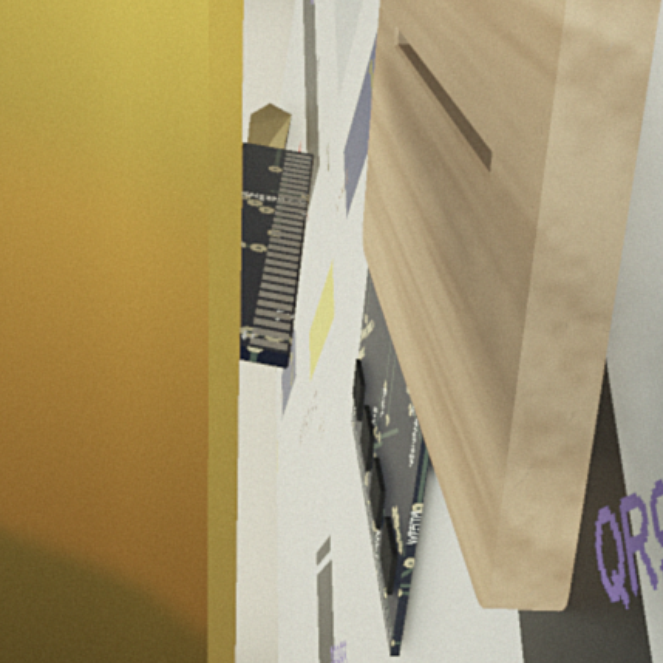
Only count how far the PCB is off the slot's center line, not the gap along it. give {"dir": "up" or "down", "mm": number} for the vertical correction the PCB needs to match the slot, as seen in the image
{"dir": "up", "mm": 18.8}
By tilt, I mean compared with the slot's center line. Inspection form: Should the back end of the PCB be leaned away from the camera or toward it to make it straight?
The back end should be leaned 5° toward the camera.
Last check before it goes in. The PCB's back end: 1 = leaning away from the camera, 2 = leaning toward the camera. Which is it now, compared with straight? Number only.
1
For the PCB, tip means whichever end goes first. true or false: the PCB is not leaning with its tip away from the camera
true
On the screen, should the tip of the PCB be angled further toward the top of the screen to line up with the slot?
Yes
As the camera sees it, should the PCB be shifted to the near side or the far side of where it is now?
the far side
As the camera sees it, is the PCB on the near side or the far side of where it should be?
the near side
